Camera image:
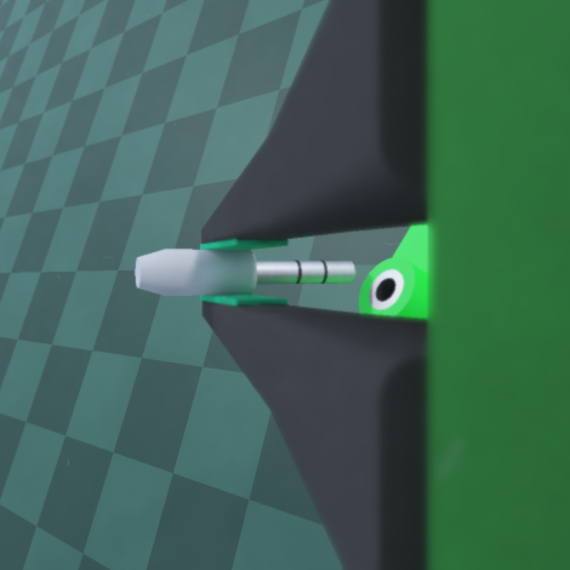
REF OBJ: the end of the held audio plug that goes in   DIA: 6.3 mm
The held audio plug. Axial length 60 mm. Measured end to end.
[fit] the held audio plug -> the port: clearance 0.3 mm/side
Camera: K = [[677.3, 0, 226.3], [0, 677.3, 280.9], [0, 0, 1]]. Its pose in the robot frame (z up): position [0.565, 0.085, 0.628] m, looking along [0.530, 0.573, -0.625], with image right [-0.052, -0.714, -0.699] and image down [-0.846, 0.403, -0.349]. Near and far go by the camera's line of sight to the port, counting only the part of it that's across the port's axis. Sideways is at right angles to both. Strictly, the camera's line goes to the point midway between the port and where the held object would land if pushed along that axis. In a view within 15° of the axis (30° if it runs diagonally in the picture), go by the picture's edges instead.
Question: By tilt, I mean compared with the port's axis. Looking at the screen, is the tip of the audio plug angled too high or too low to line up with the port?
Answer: Too high
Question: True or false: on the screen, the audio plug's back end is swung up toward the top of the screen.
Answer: False
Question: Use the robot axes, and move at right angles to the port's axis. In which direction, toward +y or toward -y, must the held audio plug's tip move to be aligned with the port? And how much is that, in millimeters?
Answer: -y, 8.0 mm
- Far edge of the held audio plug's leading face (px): (349, 269)
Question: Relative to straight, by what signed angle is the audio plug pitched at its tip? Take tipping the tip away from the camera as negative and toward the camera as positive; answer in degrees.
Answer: +7.4°
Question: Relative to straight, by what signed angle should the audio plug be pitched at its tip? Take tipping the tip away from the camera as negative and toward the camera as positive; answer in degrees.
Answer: -7.4°
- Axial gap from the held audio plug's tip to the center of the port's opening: 3.0 mm
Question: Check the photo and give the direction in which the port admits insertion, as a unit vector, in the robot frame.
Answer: [-0.12, -0.11, -0.99]
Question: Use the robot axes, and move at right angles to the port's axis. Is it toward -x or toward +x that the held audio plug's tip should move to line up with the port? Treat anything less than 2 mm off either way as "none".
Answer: -x
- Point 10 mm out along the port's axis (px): (360, 274)
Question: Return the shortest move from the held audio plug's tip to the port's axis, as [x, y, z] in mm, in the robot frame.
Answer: [-8.9, -8.0, 2.0]
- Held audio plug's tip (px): (352, 271)
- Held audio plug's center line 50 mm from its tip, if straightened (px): (211, 187)
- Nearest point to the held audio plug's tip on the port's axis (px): (378, 285)
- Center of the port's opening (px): (385, 289)
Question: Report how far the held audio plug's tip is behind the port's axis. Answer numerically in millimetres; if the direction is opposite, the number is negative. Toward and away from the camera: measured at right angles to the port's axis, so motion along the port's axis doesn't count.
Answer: 12.1
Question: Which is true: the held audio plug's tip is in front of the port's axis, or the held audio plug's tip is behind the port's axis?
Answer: Behind
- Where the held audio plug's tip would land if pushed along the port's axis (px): (359, 276)
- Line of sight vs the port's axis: 48.7°
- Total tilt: 28.8°
